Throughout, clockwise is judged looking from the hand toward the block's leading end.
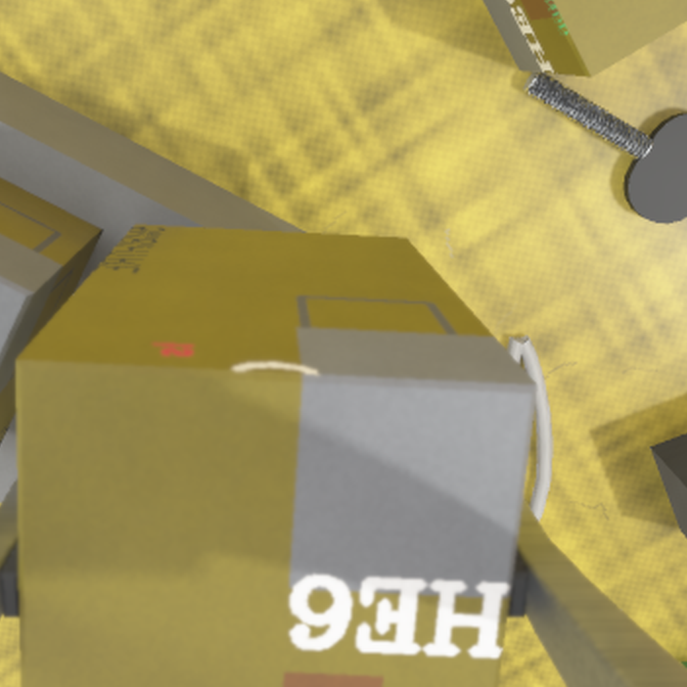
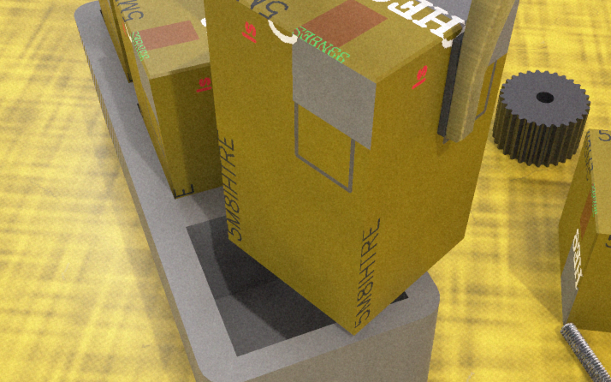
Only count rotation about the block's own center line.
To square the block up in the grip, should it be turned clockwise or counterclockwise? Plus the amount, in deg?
counterclockwise, 3°
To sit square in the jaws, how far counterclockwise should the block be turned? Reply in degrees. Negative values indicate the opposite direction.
3
